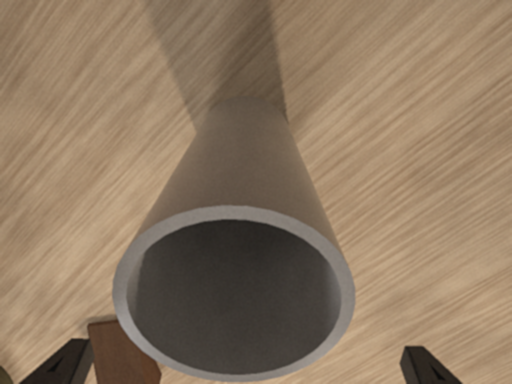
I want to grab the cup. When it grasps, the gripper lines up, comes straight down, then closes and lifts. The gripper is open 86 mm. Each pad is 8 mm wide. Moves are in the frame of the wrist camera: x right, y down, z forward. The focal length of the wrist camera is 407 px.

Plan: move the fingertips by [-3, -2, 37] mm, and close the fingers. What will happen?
A finger catches its edge, and pushes it aside.

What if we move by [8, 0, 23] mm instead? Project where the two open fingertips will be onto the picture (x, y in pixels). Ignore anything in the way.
[142, 321] and [400, 327]

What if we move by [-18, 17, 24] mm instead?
[67, 370] and [321, 376]
